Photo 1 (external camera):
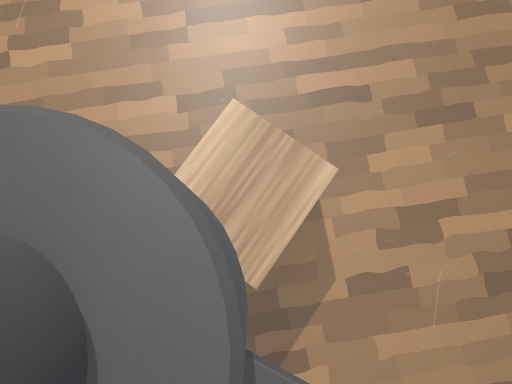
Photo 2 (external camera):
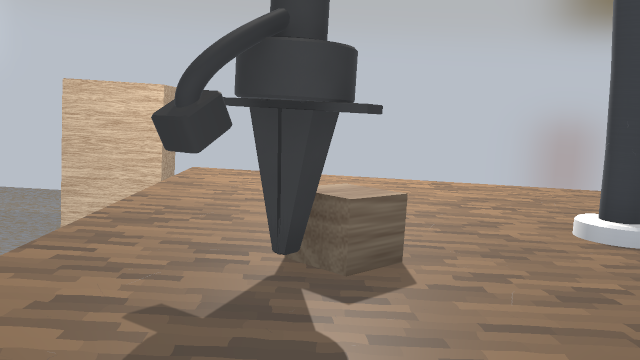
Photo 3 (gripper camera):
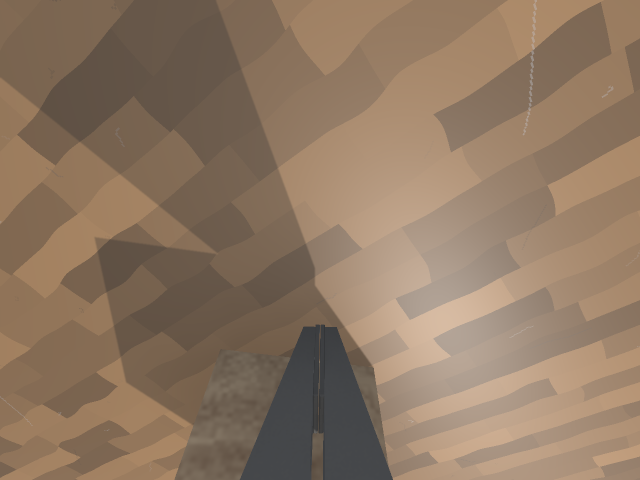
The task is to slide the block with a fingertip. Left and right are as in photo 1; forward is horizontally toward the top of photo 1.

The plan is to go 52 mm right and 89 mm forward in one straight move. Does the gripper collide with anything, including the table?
Yes
